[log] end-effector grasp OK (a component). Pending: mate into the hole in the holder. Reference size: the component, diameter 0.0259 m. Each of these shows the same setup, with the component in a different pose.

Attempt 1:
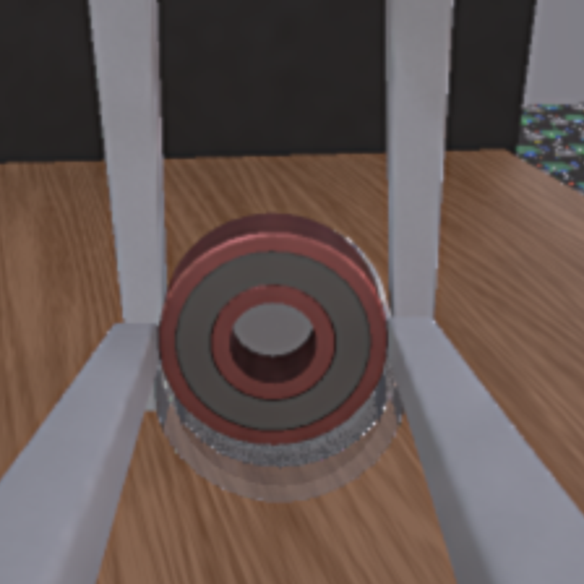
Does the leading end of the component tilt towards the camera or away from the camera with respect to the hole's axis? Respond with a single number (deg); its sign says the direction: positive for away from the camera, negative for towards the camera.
0
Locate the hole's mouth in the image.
(280, 393)
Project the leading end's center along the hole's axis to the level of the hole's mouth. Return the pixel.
(272, 311)

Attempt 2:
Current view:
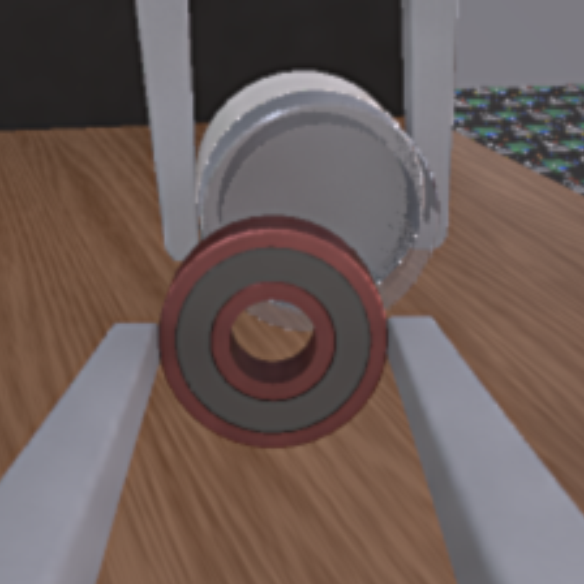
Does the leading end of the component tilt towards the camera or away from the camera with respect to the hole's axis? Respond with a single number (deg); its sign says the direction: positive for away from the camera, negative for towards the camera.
7
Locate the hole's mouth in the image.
(321, 223)
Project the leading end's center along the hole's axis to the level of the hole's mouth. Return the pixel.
(262, 276)

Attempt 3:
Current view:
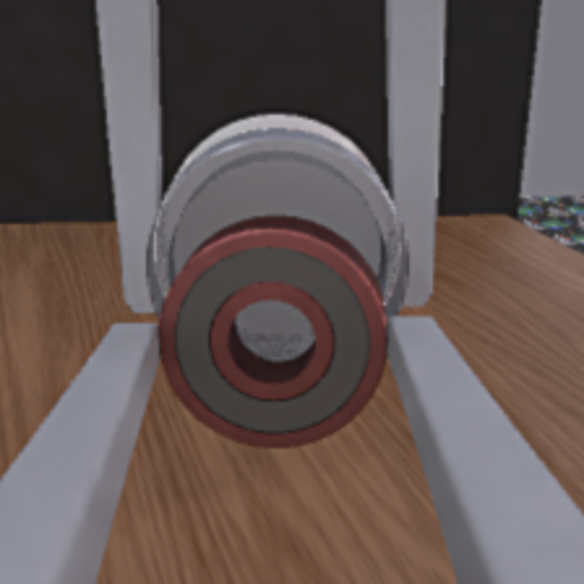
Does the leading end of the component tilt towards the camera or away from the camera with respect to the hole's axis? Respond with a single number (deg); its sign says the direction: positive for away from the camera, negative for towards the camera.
0
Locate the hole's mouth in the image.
(277, 269)
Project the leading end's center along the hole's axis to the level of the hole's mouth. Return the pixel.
(277, 316)

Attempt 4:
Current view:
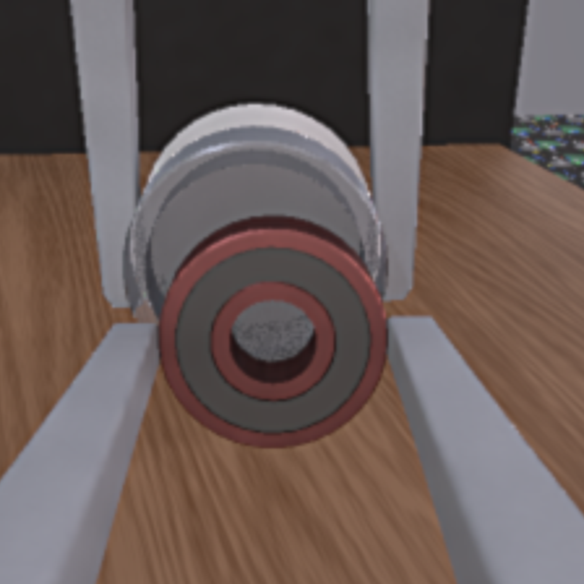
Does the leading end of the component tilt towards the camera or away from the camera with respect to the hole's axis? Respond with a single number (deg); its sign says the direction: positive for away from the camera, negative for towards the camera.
4
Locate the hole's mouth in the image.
(255, 272)
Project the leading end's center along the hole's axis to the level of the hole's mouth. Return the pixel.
(272, 317)

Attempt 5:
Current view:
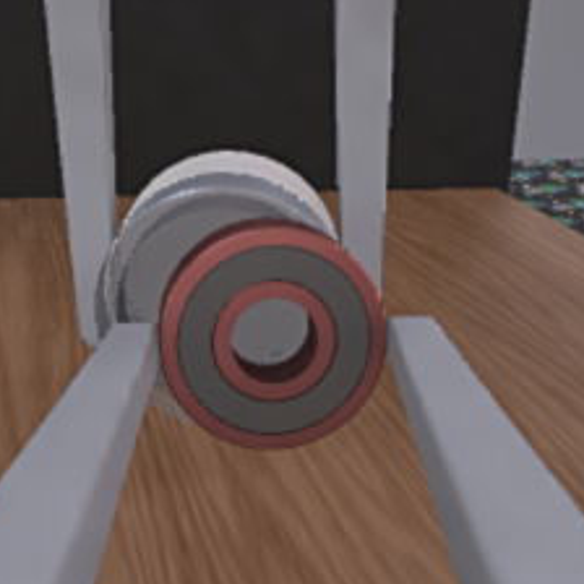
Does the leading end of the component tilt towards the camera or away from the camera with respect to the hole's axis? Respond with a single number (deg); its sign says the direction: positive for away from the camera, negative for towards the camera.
6
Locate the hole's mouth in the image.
(222, 312)
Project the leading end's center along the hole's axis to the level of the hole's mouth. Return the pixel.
(267, 312)

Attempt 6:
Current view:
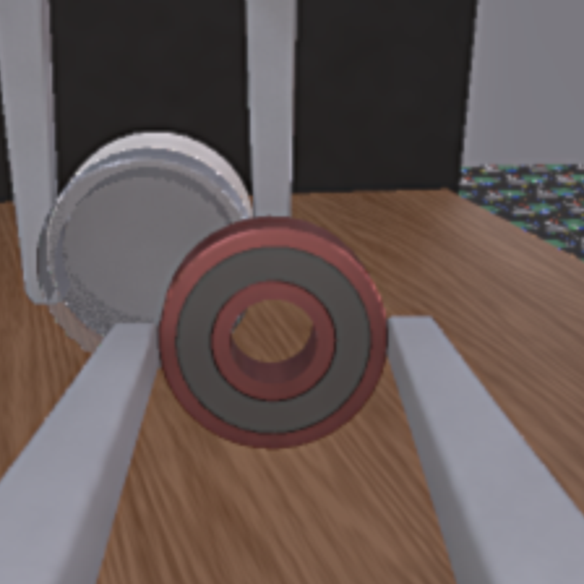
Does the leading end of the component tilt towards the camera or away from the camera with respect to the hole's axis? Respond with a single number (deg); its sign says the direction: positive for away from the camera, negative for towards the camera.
3
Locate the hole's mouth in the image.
(146, 267)
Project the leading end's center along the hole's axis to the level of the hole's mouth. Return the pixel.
(264, 262)

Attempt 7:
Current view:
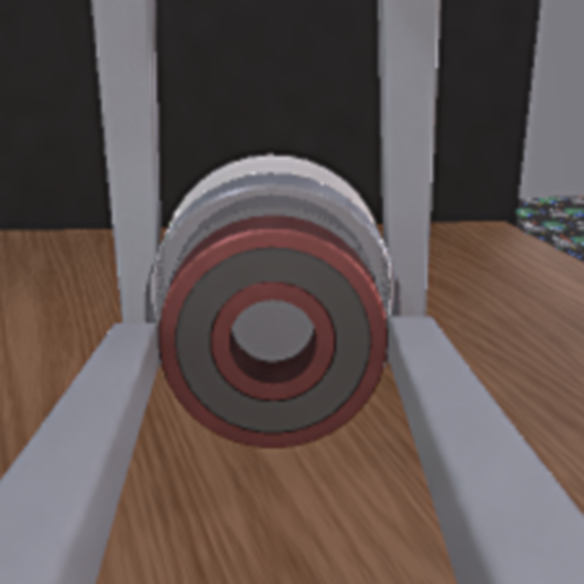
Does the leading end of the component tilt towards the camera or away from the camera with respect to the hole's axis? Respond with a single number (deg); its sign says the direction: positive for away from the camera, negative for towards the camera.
0
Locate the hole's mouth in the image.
(272, 312)
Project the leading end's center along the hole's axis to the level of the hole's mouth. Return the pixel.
(272, 312)

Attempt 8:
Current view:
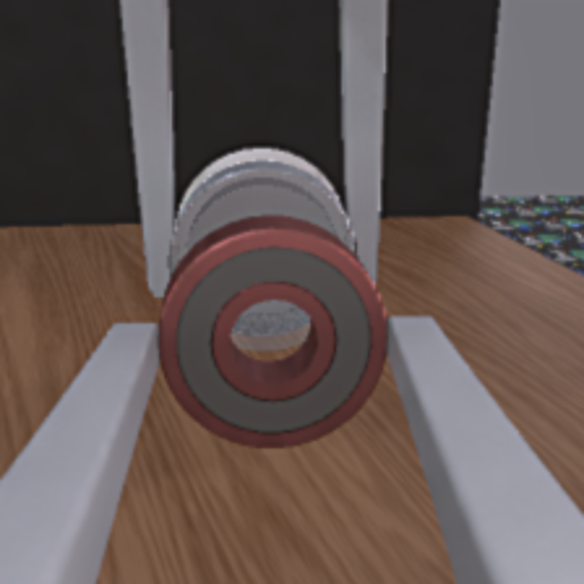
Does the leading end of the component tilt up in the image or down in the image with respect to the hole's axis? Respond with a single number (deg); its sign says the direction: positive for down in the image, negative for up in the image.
0
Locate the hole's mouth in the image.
(263, 263)
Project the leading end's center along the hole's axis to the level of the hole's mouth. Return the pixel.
(261, 230)
